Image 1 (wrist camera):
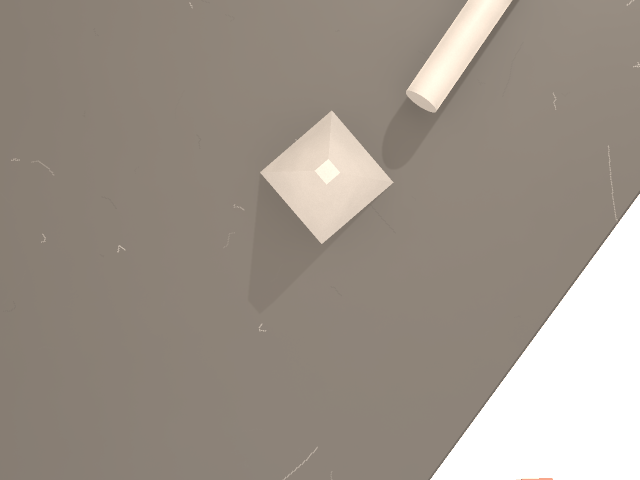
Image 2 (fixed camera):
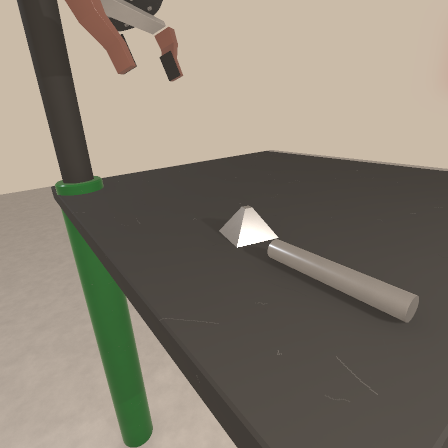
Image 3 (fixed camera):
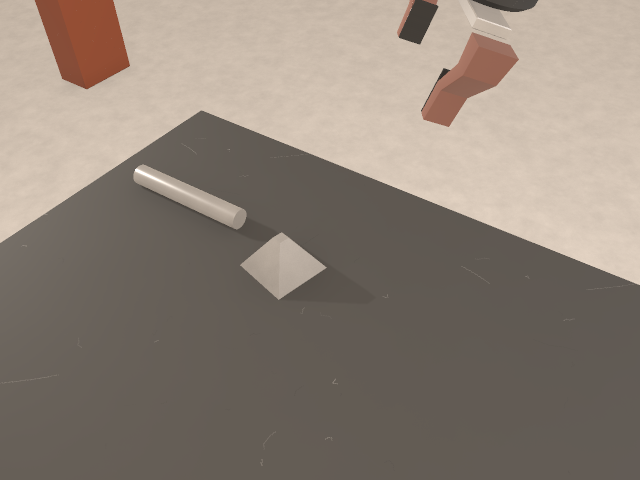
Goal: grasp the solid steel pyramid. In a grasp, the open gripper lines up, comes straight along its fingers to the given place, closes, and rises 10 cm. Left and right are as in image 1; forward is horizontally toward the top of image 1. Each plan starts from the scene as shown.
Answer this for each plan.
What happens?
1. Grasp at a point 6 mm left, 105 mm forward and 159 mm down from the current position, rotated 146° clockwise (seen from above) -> It slips out of the fingers as they lift.
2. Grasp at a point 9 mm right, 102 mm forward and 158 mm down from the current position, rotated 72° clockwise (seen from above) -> It slips out of the fingers as they lift.
